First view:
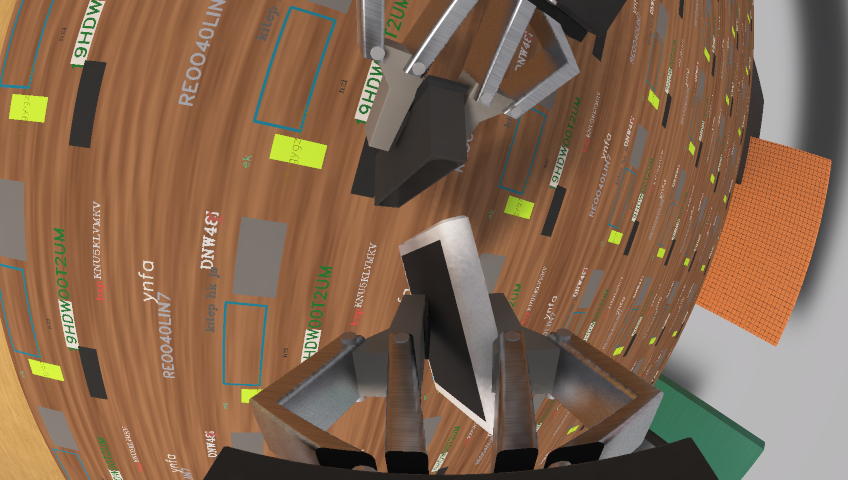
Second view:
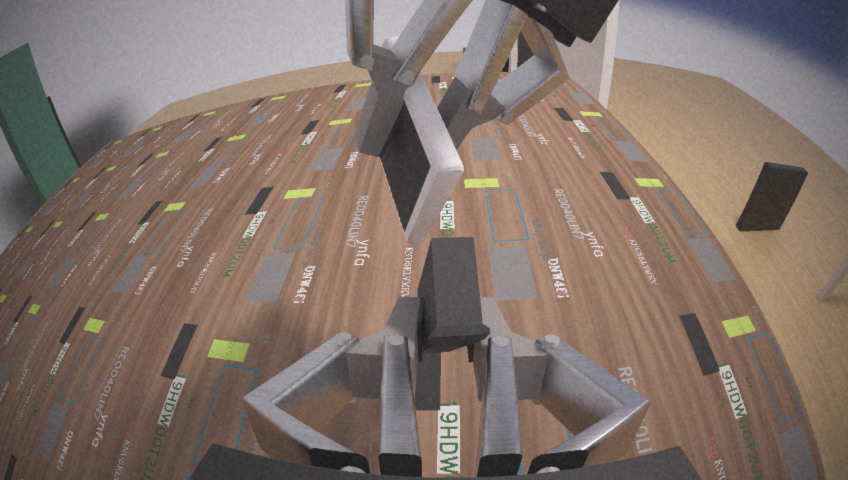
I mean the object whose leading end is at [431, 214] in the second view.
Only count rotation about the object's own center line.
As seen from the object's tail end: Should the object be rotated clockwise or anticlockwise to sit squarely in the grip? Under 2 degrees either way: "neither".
anticlockwise
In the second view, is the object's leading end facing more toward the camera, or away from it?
toward
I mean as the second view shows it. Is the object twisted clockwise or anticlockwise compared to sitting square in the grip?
anticlockwise
